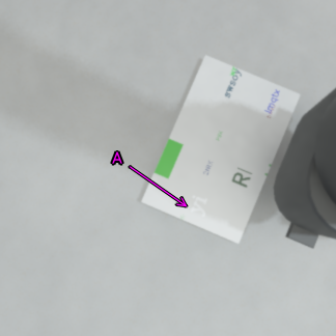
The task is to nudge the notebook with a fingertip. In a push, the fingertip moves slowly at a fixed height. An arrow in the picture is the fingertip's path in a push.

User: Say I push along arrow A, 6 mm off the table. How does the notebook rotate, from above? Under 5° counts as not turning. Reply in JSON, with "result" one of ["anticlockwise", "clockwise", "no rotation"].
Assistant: {"result": "anticlockwise"}
